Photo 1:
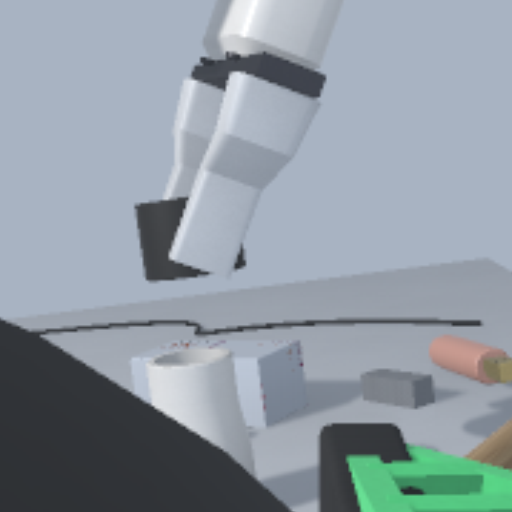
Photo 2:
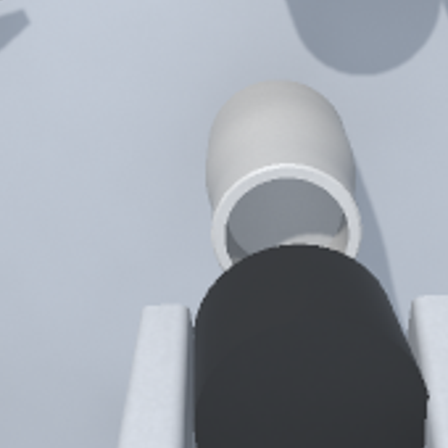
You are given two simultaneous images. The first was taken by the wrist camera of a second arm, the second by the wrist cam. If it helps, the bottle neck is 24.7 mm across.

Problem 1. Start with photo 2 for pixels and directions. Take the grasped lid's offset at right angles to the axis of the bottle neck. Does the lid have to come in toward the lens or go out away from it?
in
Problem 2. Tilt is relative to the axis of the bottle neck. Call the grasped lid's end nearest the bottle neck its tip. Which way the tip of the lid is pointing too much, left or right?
It points too much to the left.
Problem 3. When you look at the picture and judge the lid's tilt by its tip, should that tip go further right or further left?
The tip should go further right.
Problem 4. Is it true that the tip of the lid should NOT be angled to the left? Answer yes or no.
yes
